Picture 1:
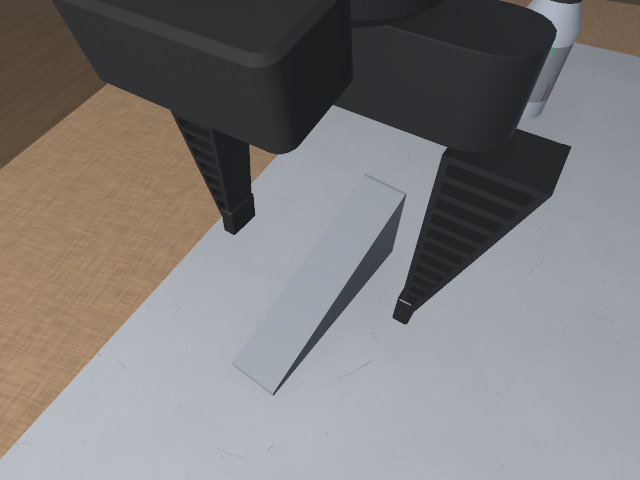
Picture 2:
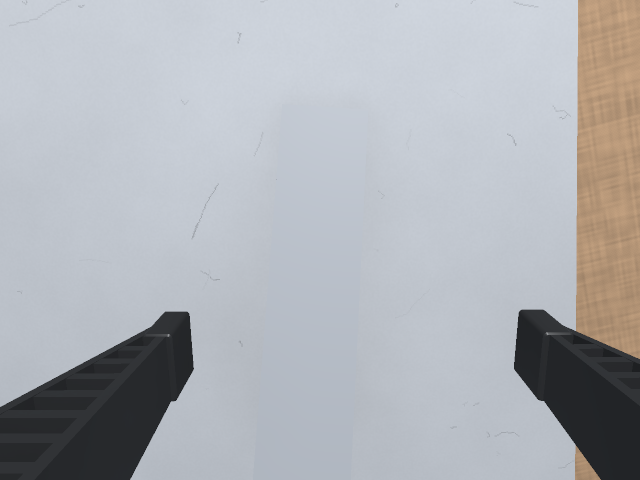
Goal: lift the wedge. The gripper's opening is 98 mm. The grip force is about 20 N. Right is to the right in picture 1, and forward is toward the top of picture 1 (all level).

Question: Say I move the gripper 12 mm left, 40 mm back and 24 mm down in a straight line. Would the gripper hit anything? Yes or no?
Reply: Yes
